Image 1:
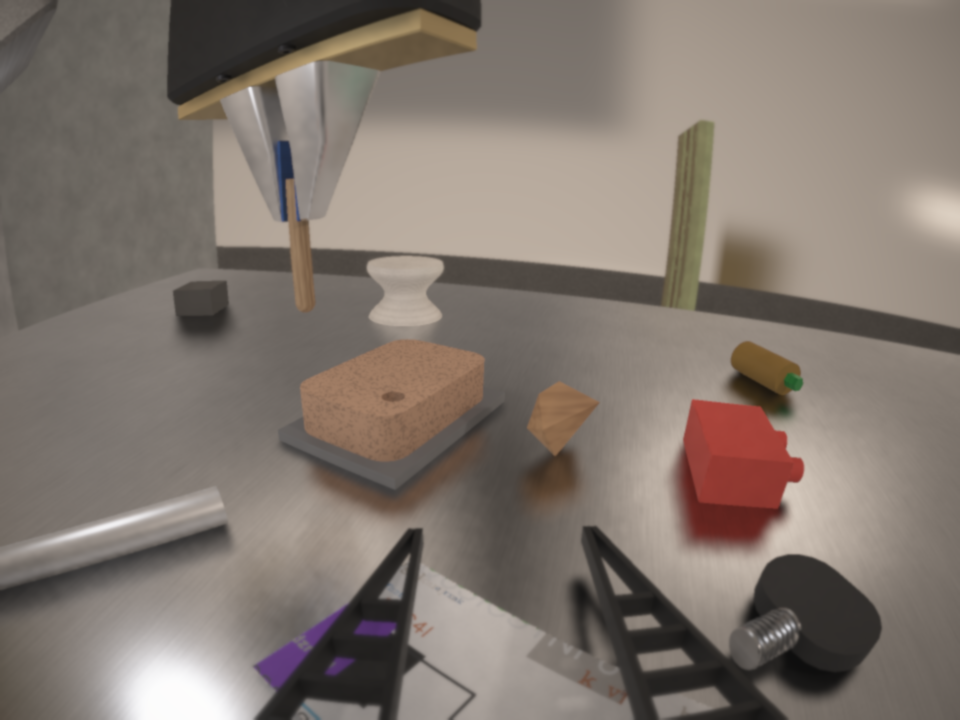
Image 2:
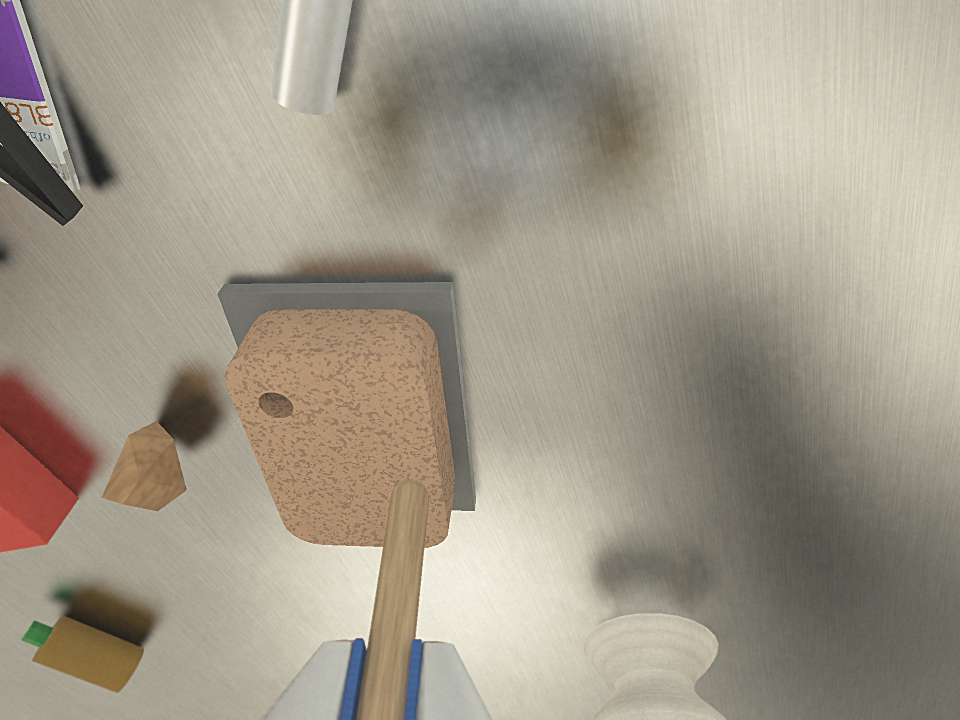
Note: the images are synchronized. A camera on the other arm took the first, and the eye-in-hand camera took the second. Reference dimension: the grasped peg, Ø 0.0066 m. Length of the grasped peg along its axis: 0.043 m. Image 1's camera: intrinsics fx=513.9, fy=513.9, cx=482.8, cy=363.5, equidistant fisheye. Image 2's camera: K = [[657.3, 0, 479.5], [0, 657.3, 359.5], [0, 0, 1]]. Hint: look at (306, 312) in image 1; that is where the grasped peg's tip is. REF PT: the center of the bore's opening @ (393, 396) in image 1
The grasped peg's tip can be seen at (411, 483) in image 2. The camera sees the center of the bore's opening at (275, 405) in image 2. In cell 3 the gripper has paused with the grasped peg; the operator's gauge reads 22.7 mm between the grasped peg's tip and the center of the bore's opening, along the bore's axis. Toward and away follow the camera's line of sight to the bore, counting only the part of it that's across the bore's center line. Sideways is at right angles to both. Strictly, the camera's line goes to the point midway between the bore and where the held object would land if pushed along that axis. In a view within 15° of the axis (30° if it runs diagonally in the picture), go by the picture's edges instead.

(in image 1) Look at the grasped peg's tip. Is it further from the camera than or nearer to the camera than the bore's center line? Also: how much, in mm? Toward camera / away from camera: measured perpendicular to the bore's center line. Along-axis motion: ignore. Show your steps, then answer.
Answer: Image 1: leading end at (306, 312), bore at (393, 396)
Image 2: leading end at (411, 483), bore at (275, 405)
Let g be the gap along the axis, d the offset away from image 1's camera, and s the offset to the right in image 1
s ≈ -26.3 mm
In image 1 it looks 28.3 mm out along the axis: 0.91 g + 0.42 d + 0.04 s = 28.3
In image 2 it looks 26.7 mm across the axis (right is positive): 0.97 d - 0.25 s = 26.7
Solving: g = 22.7 mm, d = 20.7 mm
Answer: further, 20.7 mm
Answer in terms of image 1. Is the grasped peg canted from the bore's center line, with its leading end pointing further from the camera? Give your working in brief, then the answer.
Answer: If it were straight, the grasped peg would be seen about 75° from end-on
It's seen about 78° from end-on
Its tail end leans 78 - 75 = 3° further from the camera, so its leading end points nearer to the camera
Answer: no
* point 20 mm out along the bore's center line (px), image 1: (391, 334)
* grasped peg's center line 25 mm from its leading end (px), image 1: (299, 236)
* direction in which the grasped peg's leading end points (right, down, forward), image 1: [0.02, 0.94, 0.33]
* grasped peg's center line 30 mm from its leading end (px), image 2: (390, 650)
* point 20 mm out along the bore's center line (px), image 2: (241, 478)
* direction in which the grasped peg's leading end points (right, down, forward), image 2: [0.02, -0.63, 0.77]
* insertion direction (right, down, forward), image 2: [0.09, -0.63, 0.77]
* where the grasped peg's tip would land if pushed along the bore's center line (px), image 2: (430, 396)
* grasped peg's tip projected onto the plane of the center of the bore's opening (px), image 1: (311, 376)
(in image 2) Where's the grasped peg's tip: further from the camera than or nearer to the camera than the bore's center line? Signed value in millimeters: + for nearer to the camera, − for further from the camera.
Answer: +16.5
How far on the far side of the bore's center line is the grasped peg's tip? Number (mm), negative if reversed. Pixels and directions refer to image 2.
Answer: -16.5
